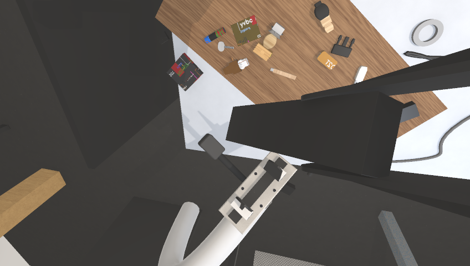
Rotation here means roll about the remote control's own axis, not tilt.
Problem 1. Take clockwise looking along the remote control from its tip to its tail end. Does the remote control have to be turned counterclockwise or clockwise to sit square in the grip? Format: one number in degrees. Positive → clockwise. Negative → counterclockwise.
12
